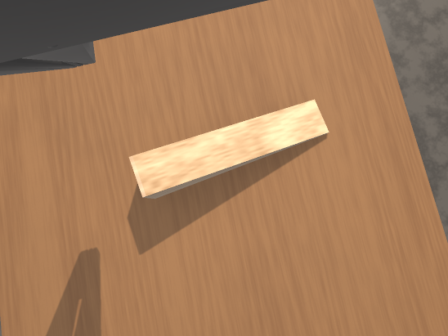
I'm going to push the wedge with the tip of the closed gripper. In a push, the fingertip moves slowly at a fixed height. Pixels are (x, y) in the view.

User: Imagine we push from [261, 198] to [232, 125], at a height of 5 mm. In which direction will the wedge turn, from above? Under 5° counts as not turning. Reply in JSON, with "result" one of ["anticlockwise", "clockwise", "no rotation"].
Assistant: {"result": "anticlockwise"}
